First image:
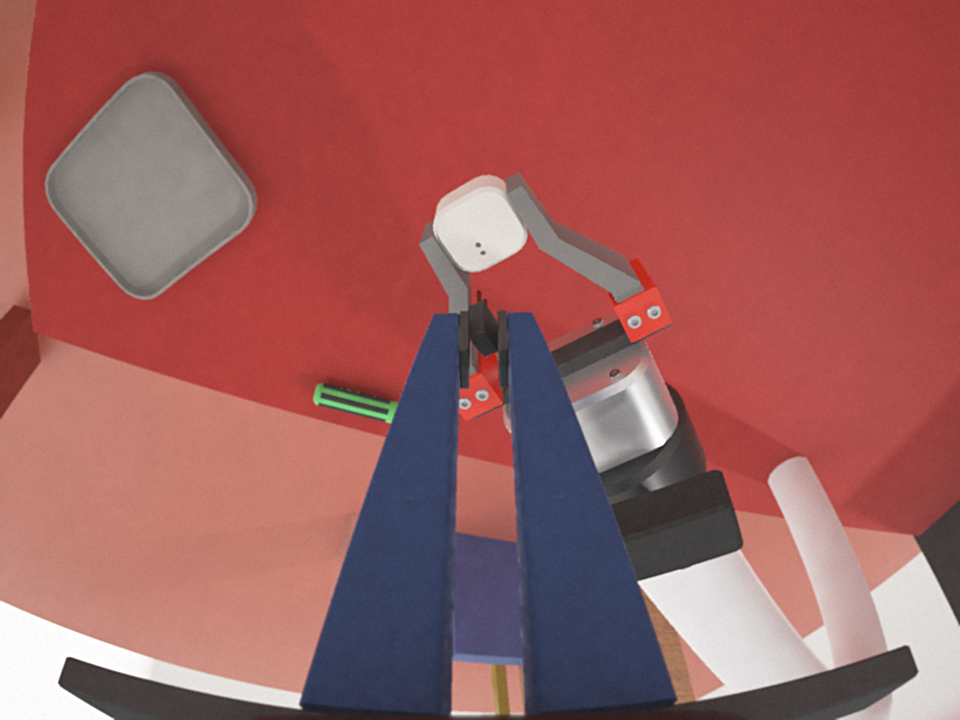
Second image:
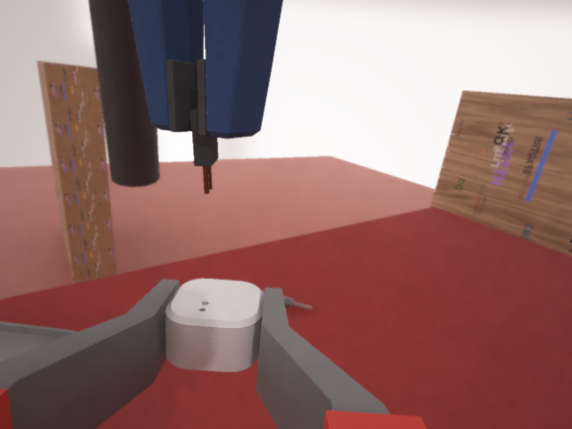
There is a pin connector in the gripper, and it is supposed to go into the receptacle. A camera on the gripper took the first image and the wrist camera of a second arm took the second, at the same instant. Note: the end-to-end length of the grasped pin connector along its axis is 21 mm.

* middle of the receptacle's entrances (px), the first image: [480, 249]
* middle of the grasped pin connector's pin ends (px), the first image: [481, 296]
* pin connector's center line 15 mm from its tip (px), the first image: [483, 329]
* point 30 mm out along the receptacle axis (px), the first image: [481, 289]
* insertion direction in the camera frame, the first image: [0.00, -0.57, 0.82]
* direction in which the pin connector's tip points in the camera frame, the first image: [-0.02, -0.67, 0.74]
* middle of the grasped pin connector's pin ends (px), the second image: [208, 190]
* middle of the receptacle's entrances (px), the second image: [204, 306]
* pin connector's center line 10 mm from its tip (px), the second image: [206, 154]
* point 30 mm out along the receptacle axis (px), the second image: [206, 208]
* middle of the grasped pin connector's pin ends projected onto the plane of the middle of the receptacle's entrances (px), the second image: [205, 305]
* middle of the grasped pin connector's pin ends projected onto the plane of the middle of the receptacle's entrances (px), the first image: [481, 248]
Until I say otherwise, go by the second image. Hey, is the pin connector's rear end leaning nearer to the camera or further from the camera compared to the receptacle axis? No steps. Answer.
nearer
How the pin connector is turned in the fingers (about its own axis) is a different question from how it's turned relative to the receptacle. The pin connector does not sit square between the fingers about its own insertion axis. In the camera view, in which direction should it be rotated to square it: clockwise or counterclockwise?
Clockwise
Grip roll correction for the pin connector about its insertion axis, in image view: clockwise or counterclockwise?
clockwise
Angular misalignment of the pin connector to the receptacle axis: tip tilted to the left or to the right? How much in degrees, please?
4.5° right
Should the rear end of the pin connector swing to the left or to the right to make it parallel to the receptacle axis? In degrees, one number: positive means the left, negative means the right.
-4.5
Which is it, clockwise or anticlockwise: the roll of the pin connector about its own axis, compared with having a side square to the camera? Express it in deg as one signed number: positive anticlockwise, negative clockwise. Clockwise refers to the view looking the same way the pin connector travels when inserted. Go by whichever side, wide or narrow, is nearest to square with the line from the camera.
-14.1
